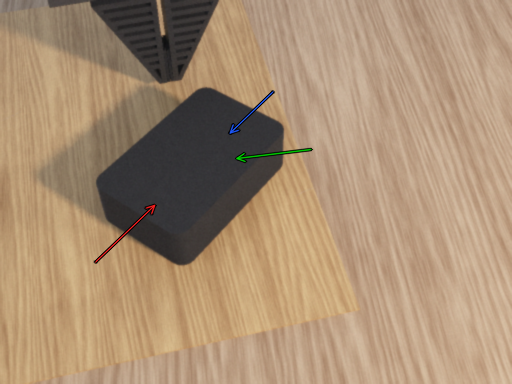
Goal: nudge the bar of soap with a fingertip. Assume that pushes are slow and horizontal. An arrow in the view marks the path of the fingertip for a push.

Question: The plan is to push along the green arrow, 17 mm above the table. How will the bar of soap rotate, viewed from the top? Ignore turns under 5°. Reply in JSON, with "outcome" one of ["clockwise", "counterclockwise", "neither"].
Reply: {"outcome": "counterclockwise"}
